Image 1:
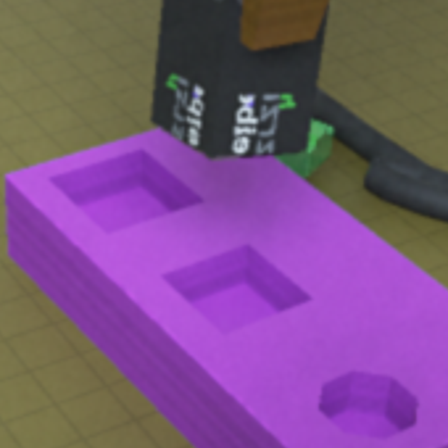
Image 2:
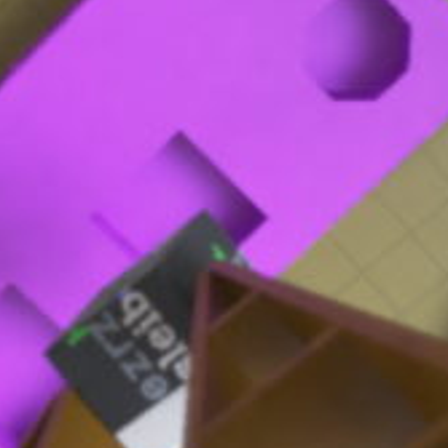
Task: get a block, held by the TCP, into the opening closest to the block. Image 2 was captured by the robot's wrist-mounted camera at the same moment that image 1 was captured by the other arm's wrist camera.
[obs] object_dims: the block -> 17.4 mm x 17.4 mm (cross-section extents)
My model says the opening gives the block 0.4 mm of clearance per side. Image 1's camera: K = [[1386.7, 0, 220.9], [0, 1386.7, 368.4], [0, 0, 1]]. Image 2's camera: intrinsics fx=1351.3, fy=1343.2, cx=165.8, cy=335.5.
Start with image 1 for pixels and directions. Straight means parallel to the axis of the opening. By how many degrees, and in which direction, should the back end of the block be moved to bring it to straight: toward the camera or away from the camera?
14°, toward the camera

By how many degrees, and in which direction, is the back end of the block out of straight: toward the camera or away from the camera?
14°, away from the camera

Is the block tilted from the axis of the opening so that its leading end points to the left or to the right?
Left

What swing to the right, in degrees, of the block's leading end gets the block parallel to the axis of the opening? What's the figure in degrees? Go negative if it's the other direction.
2

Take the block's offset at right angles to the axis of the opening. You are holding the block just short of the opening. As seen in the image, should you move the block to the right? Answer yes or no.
Yes

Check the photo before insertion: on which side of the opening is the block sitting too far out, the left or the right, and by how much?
The left, 3.2 mm

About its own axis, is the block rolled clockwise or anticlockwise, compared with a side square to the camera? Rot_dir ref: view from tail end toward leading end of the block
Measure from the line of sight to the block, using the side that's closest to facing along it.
Anticlockwise

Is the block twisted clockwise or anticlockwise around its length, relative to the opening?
Clockwise

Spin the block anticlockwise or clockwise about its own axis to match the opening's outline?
Anticlockwise
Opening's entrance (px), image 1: [236, 287]
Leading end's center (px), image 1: [227, 140]
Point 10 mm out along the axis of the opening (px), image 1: [240, 237]
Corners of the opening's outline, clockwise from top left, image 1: [159, 275], [248, 243], [313, 299], [223, 334]
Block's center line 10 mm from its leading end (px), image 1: [235, 75]
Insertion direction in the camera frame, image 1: [-0.06, 0.76, 0.64]
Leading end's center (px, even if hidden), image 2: [197, 301]
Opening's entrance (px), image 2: [179, 218]
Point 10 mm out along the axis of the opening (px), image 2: [182, 237]
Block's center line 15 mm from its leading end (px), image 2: [172, 340]
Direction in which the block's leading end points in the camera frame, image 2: [0.21, -0.32, 0.92]
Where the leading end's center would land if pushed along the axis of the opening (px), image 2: [187, 239]
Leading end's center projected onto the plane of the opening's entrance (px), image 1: [216, 288]
